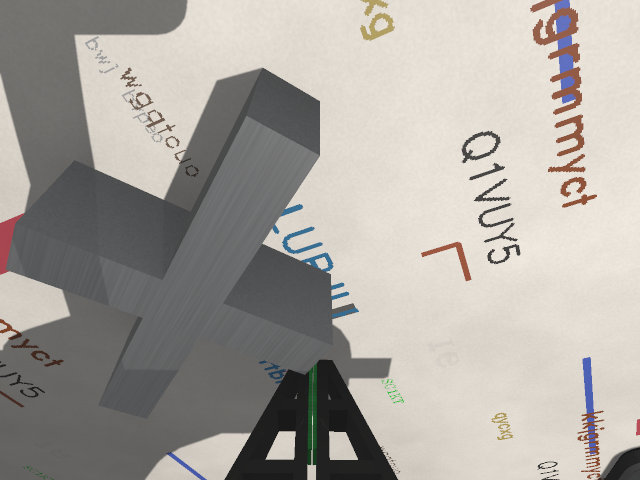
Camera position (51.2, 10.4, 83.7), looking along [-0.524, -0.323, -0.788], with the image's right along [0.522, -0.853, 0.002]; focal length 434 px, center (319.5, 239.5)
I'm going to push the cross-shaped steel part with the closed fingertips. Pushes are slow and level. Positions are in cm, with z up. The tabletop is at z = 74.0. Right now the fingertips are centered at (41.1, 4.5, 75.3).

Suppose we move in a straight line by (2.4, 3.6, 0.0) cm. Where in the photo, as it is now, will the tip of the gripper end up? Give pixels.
(240, 279)

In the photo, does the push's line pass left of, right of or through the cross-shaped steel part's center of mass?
Right of it

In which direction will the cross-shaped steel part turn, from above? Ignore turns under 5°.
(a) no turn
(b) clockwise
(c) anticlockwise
c
